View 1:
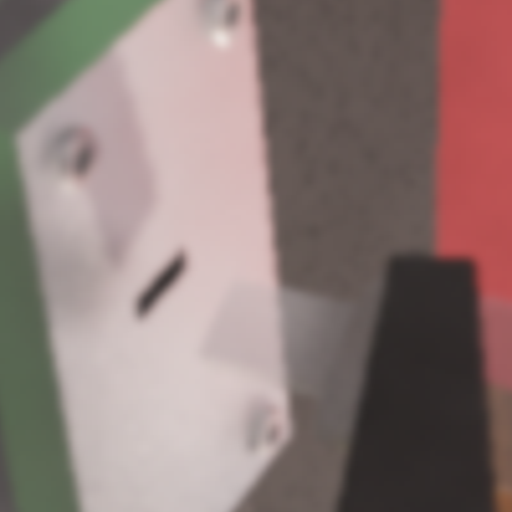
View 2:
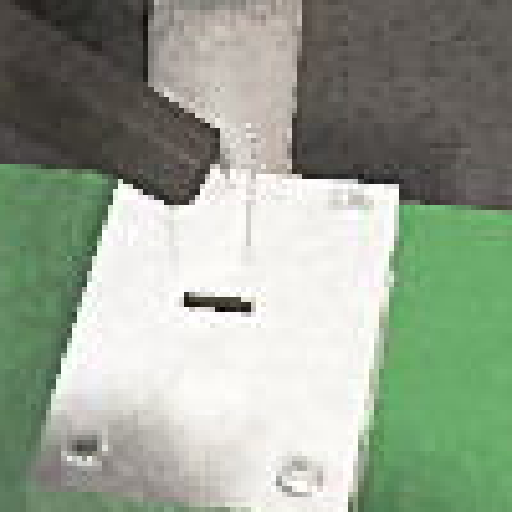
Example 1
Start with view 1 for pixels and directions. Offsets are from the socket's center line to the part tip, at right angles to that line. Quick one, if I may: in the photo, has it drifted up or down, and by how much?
Down, 1.8 mm

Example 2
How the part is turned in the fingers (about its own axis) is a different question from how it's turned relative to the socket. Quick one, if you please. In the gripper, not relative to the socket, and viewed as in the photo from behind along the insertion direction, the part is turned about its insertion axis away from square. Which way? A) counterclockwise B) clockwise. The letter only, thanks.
A

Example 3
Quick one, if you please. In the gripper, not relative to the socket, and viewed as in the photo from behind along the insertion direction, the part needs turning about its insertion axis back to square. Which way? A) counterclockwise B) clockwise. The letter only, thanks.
B

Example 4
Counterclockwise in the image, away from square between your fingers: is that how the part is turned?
Yes

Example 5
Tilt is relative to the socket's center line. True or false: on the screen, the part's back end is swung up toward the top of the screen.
True

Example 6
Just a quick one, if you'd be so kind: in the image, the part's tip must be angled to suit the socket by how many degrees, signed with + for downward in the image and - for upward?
-3°

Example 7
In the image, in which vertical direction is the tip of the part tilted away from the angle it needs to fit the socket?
Down

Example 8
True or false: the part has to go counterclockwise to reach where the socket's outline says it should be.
False.

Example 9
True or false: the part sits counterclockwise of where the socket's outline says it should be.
True.
